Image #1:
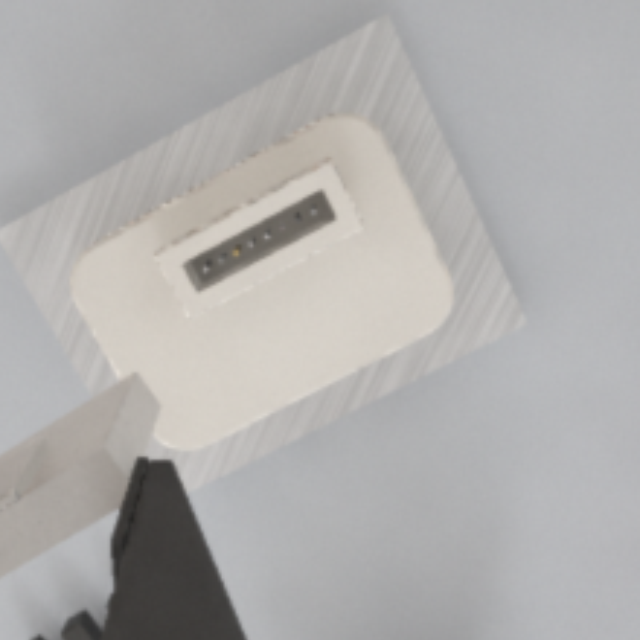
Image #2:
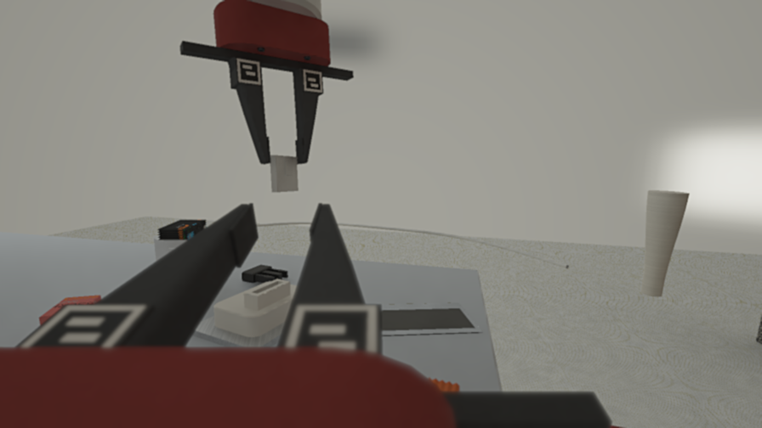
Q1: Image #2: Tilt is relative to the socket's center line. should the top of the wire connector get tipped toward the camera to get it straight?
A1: yes

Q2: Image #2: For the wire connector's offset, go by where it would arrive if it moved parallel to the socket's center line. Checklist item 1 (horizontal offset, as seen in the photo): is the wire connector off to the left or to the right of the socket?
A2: Right

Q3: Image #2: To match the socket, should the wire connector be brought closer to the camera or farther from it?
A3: Closer
